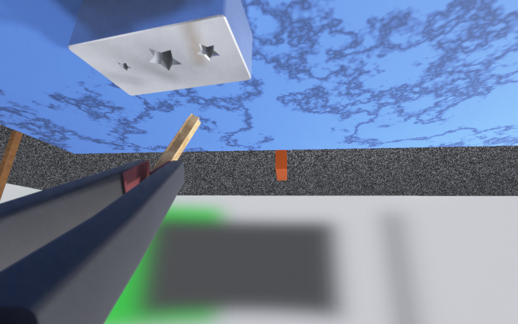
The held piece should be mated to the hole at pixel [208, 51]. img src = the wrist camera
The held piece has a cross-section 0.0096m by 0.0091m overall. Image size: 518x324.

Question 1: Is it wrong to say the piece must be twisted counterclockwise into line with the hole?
No
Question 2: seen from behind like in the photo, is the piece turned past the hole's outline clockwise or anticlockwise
clockwise
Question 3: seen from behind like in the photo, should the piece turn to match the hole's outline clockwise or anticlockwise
anticlockwise
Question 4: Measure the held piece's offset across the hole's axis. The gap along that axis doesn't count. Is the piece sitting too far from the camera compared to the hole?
Yes
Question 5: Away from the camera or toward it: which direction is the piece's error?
Away from the camera.
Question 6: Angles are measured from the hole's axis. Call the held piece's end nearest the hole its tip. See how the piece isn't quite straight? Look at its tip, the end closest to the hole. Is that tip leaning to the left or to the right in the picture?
Right
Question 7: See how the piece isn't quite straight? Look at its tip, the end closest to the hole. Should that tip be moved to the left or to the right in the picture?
Left
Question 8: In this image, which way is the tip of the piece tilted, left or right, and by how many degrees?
Right, 22 degrees
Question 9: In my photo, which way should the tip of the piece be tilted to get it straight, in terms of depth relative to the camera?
Toward the camera
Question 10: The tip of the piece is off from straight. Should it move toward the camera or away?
toward
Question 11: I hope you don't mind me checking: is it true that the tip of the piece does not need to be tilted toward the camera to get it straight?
No
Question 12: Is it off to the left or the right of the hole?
left
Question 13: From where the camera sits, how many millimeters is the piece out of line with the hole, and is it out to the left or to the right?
3.7 mm, to the left
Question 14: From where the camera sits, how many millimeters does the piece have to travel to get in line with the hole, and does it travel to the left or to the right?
3.7 mm, to the right
